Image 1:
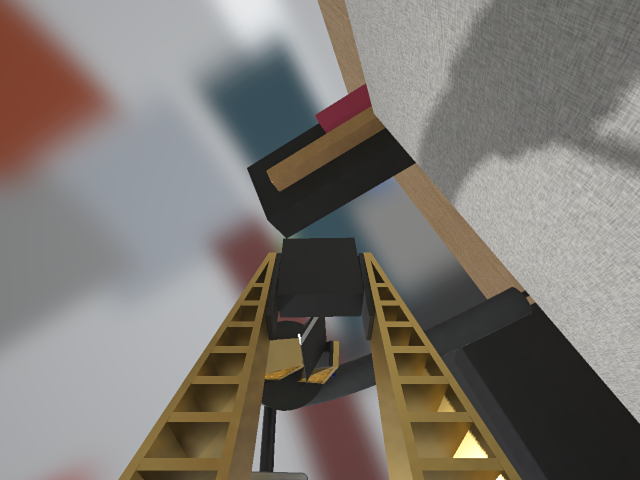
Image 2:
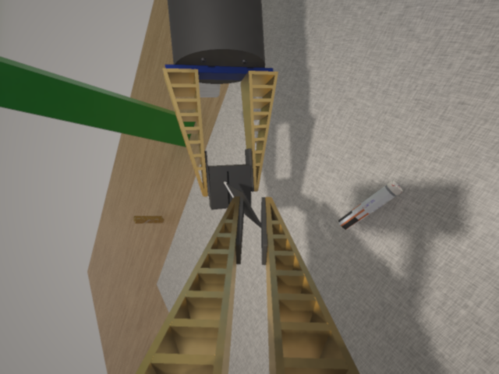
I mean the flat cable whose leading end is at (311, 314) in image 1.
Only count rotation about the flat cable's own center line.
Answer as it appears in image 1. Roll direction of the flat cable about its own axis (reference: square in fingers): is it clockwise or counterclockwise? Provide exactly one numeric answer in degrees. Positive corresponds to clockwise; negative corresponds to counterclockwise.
31
